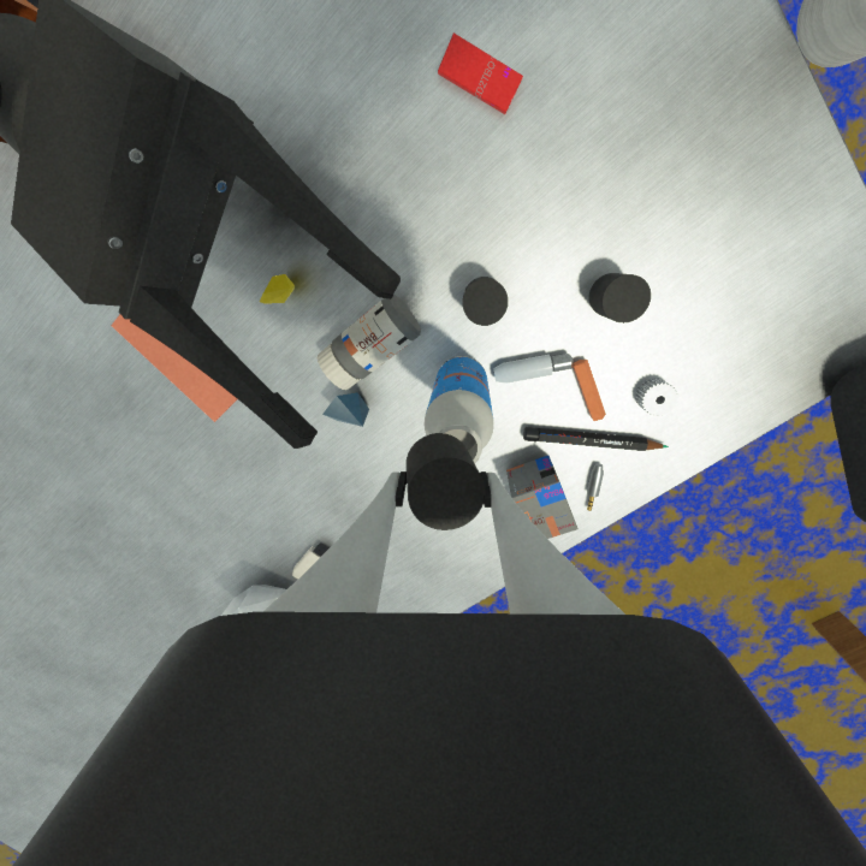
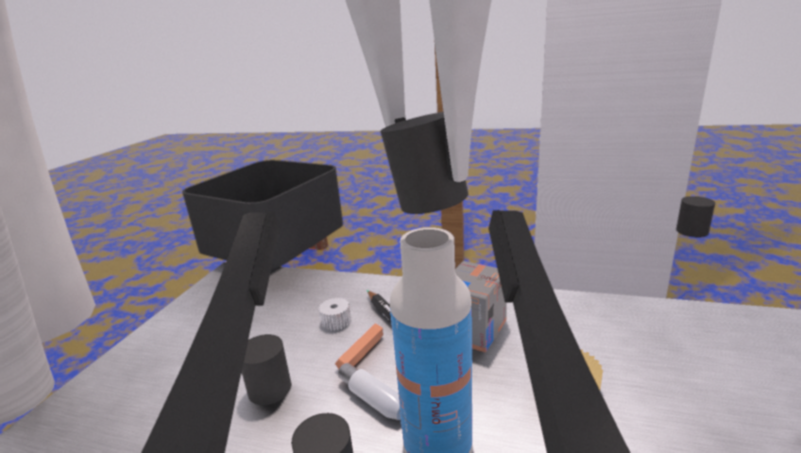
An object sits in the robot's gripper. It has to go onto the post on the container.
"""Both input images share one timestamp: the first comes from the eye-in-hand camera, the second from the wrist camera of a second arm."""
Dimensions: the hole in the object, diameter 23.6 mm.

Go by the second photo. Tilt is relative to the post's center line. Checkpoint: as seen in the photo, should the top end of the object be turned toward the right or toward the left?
right
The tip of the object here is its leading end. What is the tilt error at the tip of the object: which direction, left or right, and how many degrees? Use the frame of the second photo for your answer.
Right, 10°
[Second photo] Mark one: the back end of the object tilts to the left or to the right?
left
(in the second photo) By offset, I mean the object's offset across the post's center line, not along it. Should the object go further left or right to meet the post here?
left
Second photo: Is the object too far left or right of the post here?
right
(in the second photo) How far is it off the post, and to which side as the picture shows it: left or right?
4 mm to the right
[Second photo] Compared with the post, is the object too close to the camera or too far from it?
Too close
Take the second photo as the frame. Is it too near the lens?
Yes
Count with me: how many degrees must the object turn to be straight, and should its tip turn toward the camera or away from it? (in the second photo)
4 degrees, away from the camera.
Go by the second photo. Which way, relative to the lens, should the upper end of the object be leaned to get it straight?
Toward the lens
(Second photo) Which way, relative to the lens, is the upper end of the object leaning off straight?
Away from the lens
